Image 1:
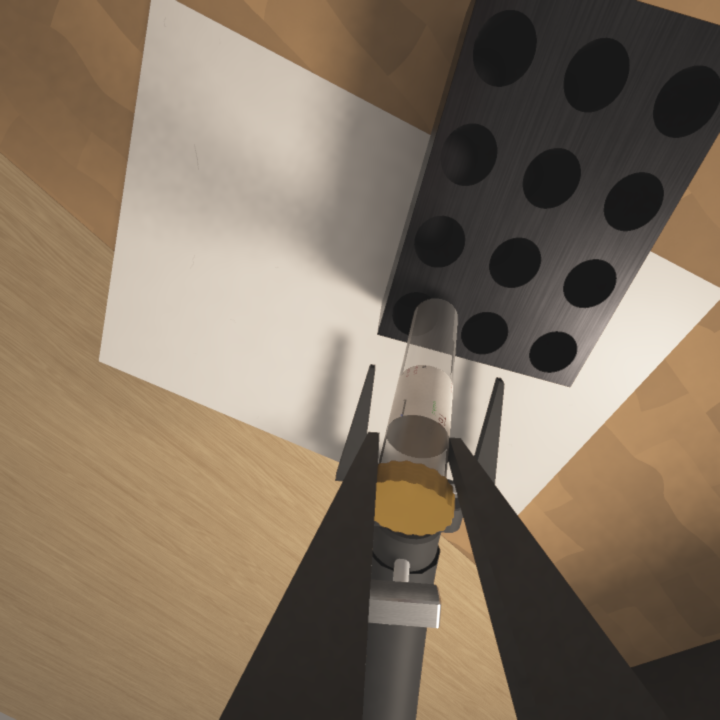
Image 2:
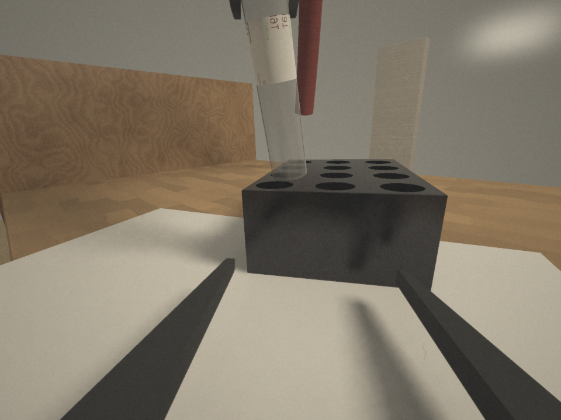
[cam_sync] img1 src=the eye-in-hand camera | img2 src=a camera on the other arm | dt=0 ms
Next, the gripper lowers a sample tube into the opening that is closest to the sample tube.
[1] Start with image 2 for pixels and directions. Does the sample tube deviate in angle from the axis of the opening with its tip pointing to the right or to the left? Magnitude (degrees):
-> right, 7°
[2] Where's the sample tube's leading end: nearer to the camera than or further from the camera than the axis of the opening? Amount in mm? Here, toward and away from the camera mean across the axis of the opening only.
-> further, 1.8 mm
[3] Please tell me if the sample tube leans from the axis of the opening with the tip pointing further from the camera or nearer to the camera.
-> further
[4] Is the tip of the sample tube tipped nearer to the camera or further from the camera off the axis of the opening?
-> further
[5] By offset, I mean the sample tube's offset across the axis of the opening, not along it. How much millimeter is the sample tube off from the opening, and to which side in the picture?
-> 12.6 mm to the right
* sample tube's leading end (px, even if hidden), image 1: (435, 317)
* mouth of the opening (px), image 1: (415, 314)
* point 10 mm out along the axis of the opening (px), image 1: (415, 319)
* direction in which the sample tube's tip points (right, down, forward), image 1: [0.23, -0.61, 0.76]
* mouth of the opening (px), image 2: (274, 184)
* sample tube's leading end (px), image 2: (289, 175)
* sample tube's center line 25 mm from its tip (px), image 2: (285, 145)
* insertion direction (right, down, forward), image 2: [0.03, 0.95, 0.31]
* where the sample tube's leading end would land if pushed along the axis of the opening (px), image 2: (290, 184)
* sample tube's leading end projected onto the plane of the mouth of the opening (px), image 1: (434, 313)
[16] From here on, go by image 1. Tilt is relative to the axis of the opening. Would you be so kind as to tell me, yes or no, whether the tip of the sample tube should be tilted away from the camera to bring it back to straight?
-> Yes
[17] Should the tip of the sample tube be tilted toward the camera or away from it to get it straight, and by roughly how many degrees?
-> Away from the camera, 10°
